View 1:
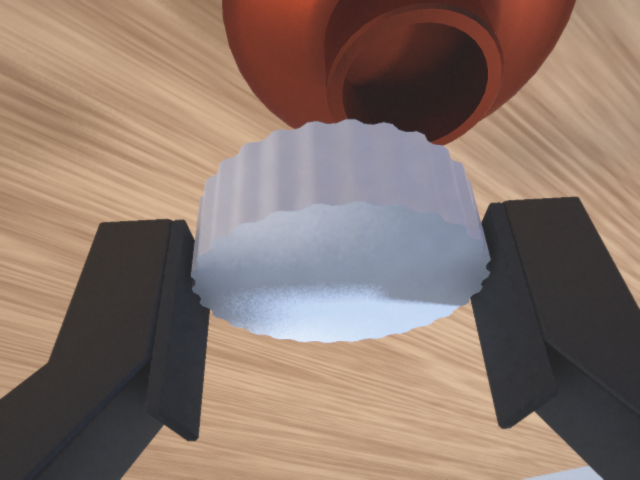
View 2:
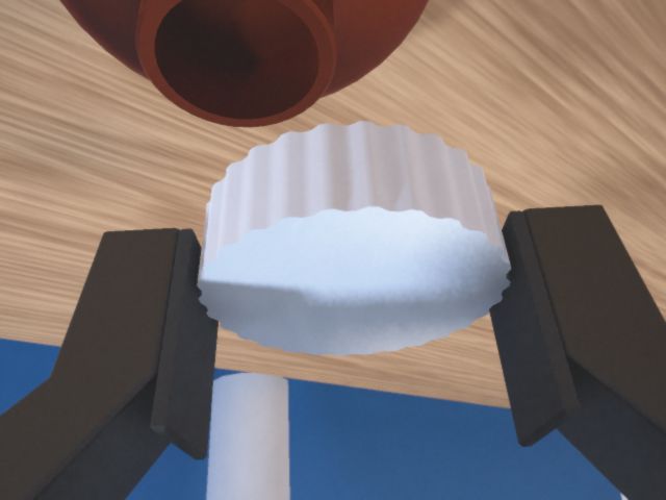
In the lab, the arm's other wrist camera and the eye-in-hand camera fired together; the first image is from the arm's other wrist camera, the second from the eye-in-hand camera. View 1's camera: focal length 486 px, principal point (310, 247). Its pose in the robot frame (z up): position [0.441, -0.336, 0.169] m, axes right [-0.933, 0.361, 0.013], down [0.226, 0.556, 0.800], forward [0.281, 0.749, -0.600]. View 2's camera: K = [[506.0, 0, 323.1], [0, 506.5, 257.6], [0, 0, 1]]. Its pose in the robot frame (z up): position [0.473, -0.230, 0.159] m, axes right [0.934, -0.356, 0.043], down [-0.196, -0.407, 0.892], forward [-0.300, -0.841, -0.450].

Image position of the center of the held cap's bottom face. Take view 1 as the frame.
(334, 219)

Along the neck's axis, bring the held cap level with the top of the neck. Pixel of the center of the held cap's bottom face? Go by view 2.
(335, 64)

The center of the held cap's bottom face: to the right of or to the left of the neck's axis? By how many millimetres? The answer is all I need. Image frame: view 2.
15.4 mm right

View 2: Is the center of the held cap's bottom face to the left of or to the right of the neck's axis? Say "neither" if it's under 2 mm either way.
Right

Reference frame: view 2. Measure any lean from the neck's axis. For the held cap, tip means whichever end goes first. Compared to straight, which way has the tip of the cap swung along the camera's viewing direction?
Away from the camera

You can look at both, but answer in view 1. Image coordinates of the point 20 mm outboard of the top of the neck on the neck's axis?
(432, 171)

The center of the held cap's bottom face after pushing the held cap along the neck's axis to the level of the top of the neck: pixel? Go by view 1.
(327, 89)

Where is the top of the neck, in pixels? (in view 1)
(413, 91)

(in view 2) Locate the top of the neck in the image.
(238, 63)

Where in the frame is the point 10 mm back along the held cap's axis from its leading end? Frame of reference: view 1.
(339, 282)

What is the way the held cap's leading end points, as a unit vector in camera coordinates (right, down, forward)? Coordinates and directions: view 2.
[-0.03, -0.85, 0.53]

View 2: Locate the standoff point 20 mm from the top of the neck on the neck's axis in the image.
(234, 165)

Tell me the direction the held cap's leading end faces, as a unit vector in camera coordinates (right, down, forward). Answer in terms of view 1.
[-0.03, -0.85, 0.53]

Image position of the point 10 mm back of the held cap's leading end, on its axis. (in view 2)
(352, 292)

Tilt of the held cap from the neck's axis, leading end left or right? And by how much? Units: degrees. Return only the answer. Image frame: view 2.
1° right

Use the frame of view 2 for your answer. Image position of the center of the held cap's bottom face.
(348, 226)

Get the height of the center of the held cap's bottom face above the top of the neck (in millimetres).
30.0

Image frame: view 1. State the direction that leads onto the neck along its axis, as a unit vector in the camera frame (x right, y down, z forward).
[-0.01, -0.80, 0.60]
